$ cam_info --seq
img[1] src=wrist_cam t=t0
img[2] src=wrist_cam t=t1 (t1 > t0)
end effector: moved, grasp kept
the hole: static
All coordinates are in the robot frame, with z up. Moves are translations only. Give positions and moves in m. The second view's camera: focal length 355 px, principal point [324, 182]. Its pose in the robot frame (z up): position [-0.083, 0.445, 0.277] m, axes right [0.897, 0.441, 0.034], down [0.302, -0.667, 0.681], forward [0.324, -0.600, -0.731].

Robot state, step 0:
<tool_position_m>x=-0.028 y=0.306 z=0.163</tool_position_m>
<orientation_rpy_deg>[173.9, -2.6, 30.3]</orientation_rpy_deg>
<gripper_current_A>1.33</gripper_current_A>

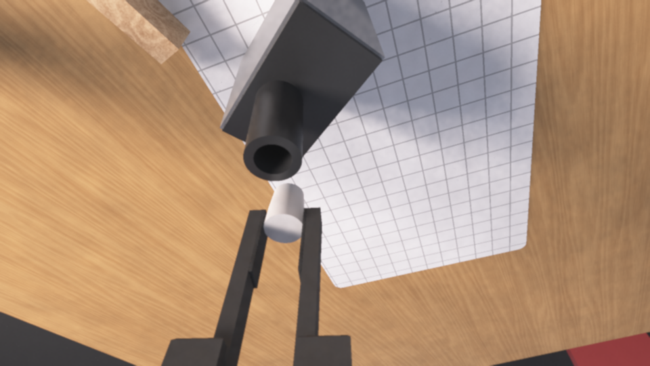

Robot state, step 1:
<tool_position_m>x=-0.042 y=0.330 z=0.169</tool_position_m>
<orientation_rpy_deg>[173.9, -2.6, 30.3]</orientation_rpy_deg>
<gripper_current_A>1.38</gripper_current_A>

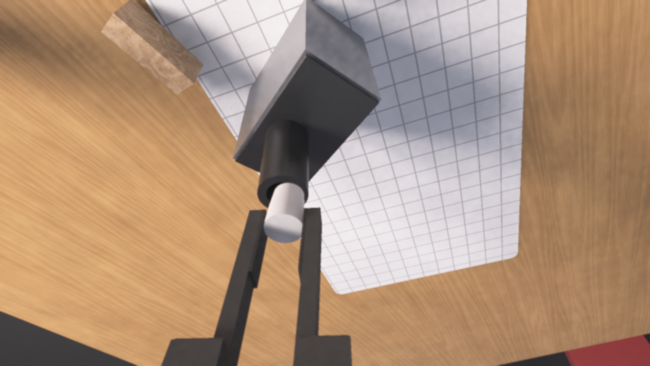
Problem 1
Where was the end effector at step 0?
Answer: x=-0.028 y=0.306 z=0.163
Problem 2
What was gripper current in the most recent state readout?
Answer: 1.38 A
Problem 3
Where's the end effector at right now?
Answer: x=-0.042 y=0.330 z=0.169
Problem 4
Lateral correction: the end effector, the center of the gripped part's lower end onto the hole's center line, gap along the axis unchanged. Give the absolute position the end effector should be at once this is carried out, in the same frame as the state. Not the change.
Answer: x=-0.042 y=0.321 z=0.169
